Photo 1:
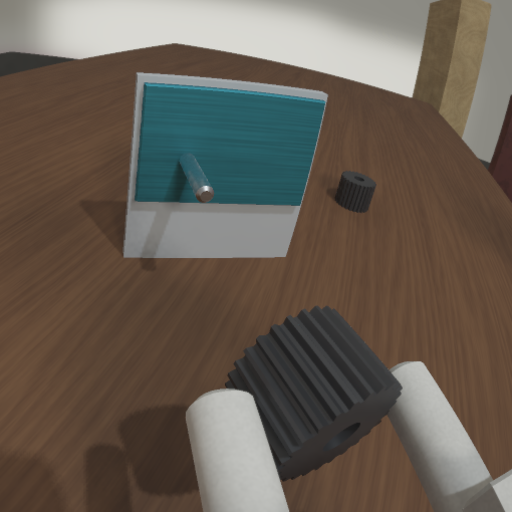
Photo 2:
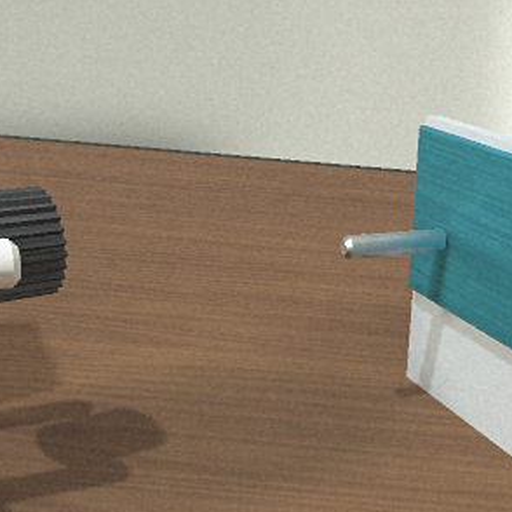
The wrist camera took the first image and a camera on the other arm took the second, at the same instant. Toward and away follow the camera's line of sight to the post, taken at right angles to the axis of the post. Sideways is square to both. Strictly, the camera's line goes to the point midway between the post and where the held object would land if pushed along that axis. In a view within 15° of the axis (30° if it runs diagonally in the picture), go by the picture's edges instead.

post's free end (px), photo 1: (205, 196)
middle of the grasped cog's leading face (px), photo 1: (285, 357)
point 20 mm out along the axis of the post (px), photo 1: (219, 223)
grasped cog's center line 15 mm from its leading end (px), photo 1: (323, 411)
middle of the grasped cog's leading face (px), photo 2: (43, 240)
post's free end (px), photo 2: (343, 247)
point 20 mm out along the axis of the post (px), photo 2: (282, 252)
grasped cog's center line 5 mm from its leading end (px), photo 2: (25, 242)
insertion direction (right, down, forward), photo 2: [0.86, -0.08, 0.50]
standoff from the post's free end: 86.3 mm
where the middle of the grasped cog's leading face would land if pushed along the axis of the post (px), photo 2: (338, 221)
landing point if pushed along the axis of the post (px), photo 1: (198, 178)
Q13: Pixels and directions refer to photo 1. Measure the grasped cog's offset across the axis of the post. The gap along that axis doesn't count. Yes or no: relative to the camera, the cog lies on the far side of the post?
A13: No
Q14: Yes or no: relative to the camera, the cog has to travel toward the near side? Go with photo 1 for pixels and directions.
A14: No
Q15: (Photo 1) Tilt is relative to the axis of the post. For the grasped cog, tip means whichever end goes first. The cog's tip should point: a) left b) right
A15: b
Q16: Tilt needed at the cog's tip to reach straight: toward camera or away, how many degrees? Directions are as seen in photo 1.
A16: Away, 7°
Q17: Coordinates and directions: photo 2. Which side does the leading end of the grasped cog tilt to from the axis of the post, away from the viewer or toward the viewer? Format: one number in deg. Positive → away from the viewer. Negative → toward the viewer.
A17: 12
